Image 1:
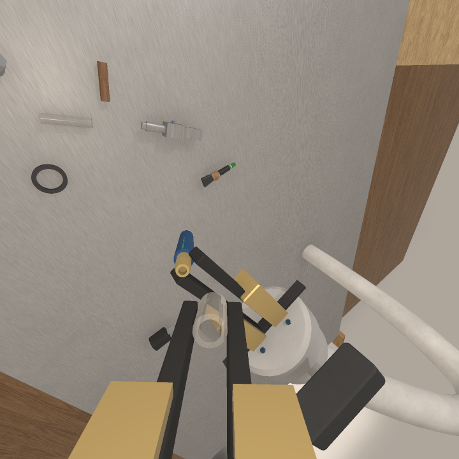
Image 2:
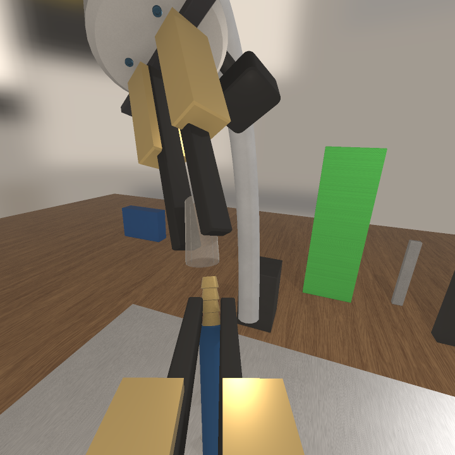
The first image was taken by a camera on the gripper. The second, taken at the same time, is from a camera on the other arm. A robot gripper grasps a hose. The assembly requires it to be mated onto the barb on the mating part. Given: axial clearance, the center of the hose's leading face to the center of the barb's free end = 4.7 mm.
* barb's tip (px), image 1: [182, 270]
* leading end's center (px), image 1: [213, 305]
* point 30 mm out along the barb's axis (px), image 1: [180, 291]
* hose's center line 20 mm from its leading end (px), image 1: [211, 319]
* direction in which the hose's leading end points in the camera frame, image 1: [-0.02, -0.04, 1.00]
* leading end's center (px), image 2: [202, 263]
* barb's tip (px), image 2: [209, 276]
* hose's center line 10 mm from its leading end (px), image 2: [201, 242]
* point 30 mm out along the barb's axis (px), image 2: [207, 224]
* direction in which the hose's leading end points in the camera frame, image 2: [0.09, 0.91, -0.42]
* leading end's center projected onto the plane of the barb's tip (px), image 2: [203, 273]
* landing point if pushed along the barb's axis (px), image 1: [212, 301]

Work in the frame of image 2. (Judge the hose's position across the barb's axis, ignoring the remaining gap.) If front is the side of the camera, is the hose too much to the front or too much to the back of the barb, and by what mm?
Too much to the front, 25 mm.

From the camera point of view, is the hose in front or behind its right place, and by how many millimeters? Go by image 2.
In front, 25 mm

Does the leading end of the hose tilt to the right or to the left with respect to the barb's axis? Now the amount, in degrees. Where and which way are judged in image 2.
1° right

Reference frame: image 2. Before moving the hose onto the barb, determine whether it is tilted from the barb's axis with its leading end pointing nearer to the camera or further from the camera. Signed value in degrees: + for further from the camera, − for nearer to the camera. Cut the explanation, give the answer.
-10

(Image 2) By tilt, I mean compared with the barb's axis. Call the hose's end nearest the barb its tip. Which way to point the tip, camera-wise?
Away from the camera.

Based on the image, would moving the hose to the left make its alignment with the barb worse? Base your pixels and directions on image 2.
Yes

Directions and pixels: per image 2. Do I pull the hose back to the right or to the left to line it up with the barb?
right
